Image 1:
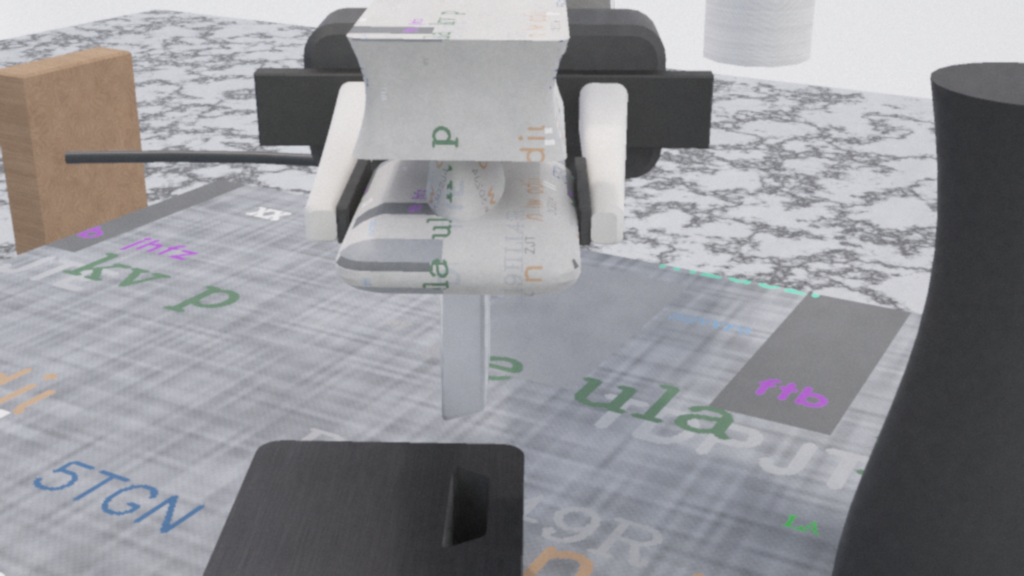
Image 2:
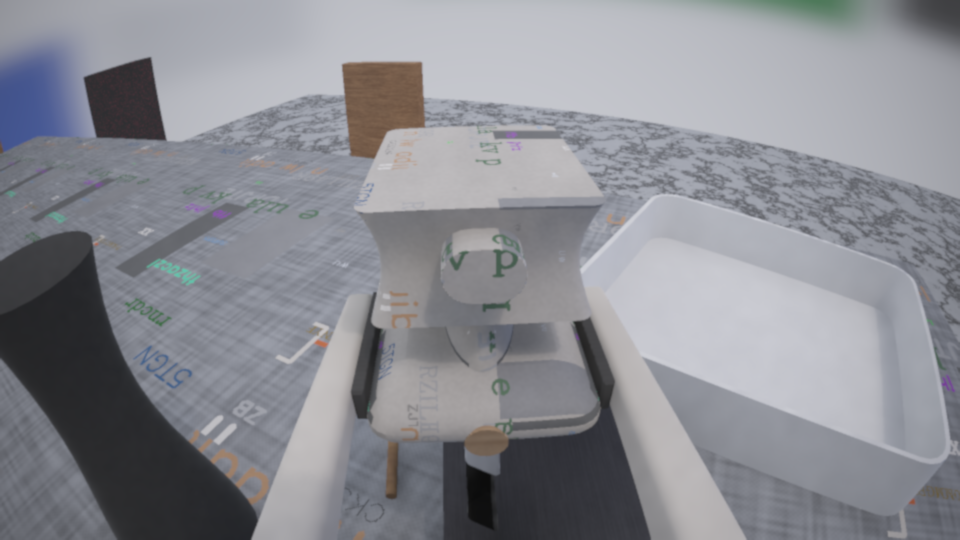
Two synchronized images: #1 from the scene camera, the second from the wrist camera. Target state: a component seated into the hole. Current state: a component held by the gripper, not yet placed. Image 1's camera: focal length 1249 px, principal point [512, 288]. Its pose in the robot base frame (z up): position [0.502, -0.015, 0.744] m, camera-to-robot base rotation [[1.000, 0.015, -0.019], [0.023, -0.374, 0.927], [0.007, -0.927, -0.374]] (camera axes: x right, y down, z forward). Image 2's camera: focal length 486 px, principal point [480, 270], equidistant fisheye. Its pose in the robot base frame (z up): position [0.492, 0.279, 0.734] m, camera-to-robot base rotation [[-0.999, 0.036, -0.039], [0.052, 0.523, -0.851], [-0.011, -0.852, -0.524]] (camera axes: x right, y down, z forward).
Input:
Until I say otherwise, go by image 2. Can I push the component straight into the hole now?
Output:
Yes. It's lined up and straight, so slide it straight in.
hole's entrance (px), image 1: [468, 505]
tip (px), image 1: [467, 385]
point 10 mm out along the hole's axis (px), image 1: [467, 461]
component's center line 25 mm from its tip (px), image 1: [466, 264]
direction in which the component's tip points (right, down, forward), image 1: [-0.01, 0.93, 0.37]
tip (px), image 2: [479, 430]
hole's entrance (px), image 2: [480, 487]
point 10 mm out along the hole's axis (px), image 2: [480, 468]
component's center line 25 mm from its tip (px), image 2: [478, 358]
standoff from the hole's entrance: 26.6 mm
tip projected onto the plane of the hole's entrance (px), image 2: [480, 487]
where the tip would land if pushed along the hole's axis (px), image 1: [468, 505]

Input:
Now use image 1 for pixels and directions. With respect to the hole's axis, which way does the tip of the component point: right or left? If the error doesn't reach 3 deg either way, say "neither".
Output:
neither
